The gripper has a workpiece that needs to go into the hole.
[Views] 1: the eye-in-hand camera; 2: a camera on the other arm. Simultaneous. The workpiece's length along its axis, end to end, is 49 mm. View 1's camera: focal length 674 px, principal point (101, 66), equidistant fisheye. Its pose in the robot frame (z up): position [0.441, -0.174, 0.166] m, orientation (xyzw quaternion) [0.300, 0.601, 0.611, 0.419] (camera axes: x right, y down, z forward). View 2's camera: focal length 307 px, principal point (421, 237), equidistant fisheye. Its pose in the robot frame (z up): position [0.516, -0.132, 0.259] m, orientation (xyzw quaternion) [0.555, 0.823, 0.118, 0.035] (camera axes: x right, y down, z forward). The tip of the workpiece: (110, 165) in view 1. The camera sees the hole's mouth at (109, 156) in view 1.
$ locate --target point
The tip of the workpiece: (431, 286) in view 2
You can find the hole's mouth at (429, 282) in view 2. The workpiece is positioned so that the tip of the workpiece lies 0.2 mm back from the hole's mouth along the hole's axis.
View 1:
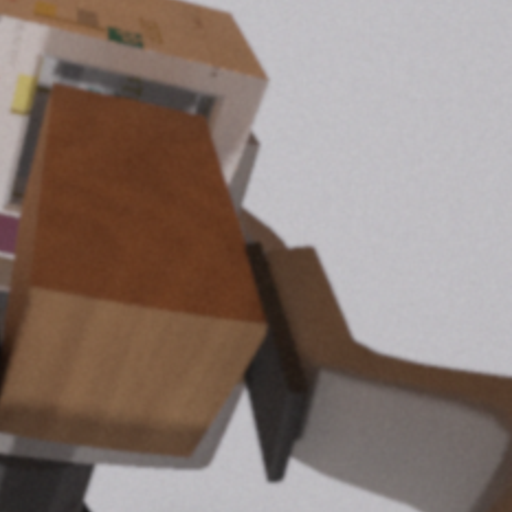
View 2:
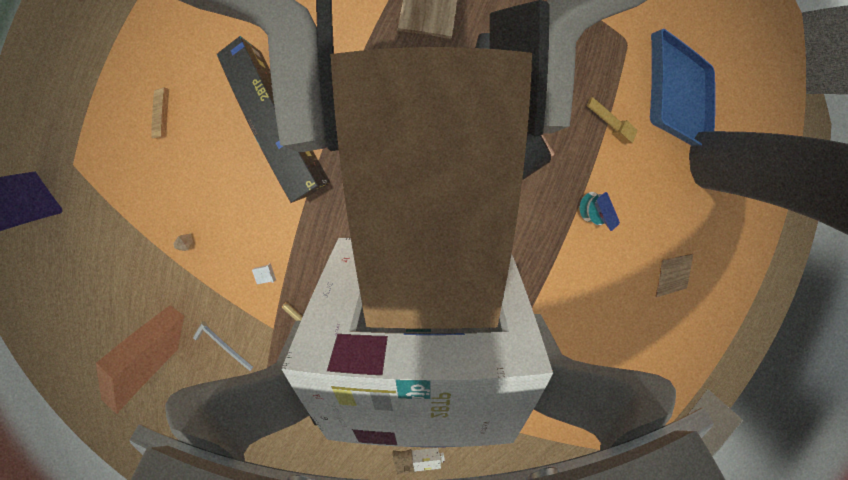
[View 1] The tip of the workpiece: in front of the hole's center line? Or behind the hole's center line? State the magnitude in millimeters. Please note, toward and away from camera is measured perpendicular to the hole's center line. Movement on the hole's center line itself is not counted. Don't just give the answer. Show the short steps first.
View 1: tip at (110, 165), hole at (109, 156)
View 2: tip at (431, 286), hole at (429, 282)
Let g be the gap along the axis, d the offset away from view 1's camera, and s the offset to the right in view 1
s ≈ 0.1 mm
In view 1 it looks 1.5 mm out along the axis: 0.51 g + 0.86 d = 1.5
In view 2 it looks -0.8 mm out along the axis: 0.77 g - 0.61 d + 0.18 s = -0.8
Solving: g = 0.2 mm, d = 1.6 mm
Answer: 1.6 mm behind
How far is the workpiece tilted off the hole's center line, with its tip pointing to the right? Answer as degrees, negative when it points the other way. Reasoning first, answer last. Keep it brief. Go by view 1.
Tip at (110, 165)
30 mm back along its center line: (115, 280)
If it were straight, that would be at (115, 279)
The difference has a component of 0.5 px to the right
At about 7.37 px/mm, that's 0.5 / 7.37 = 0.1 mm
Its back end leans asin(0.1 / 30) = 0° that way
Answer: 0
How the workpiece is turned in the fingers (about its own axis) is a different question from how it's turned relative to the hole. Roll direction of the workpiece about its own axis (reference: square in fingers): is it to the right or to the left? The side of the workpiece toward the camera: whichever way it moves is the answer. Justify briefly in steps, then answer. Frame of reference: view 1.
Across its tip, its midline runs from (36, 148) to (181, 180)
Square in the fingers, that would run from (34, 168) to (185, 161)
So it's rolled about 17° to the right
Answer: Right
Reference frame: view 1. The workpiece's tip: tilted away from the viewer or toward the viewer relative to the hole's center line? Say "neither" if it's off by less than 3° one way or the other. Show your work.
Tip at (110, 165)
30 mm back along its center line: (115, 280)
If it were straight, that would be at (115, 279)
The difference has a component of 0.3 px away from the viewer
At about 5.42 px/mm, that's 0.3 / 5.42 = 0.1 mm
Its back end leans asin(0.1 / 30) = 0° that way
Answer: neither
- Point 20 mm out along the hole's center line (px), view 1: (112, 225)
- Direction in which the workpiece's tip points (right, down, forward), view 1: [-0.01, -0.40, 0.92]
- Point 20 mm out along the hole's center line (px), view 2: (428, 204)
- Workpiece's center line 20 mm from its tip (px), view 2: (432, 207)
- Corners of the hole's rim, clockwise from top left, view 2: (375, 247), (483, 247), (503, 328), (354, 328)
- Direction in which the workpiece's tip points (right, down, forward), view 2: [0.02, 0.86, 0.52]
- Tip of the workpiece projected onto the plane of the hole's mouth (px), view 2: (431, 286)
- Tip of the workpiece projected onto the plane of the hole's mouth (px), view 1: (110, 164)
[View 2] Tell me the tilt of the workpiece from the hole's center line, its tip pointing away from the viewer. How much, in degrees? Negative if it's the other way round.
0
